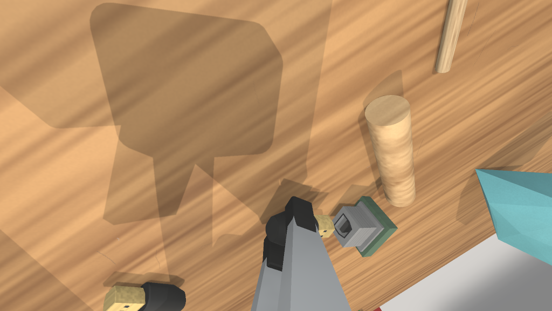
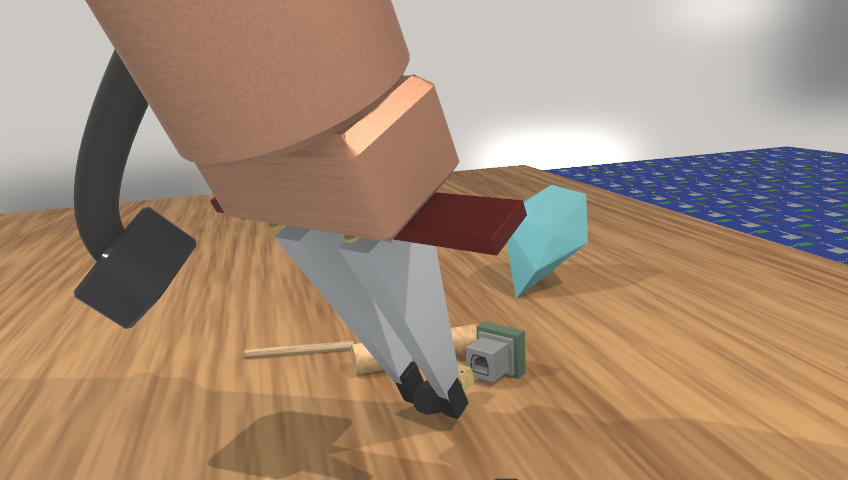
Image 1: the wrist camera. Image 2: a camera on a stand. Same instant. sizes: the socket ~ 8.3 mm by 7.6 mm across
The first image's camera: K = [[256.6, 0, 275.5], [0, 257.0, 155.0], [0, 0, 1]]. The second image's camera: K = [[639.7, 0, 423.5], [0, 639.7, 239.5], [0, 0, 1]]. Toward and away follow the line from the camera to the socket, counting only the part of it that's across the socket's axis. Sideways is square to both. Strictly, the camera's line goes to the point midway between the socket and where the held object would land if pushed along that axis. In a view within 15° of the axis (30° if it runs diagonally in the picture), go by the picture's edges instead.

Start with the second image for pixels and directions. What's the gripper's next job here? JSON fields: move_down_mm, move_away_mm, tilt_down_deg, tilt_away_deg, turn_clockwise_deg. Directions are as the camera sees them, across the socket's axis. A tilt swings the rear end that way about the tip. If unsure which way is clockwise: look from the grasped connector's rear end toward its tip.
{"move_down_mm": 0.0, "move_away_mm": -0.1, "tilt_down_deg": 0, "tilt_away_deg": 0, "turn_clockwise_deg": 0}
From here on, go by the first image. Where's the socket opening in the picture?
(343, 226)
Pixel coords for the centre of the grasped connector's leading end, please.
(328, 226)
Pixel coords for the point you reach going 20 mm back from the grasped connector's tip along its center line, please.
(294, 228)
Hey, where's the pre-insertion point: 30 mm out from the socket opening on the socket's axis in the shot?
(294, 227)
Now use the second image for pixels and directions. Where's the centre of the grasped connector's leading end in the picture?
(466, 373)
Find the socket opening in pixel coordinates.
(479, 364)
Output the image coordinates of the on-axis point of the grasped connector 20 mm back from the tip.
(438, 392)
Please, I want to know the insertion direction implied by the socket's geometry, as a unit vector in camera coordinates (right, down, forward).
[0.61, -0.23, 0.75]
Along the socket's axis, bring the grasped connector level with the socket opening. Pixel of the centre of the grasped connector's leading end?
(479, 364)
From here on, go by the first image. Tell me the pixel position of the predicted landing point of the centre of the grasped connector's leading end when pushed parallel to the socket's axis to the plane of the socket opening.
(343, 226)
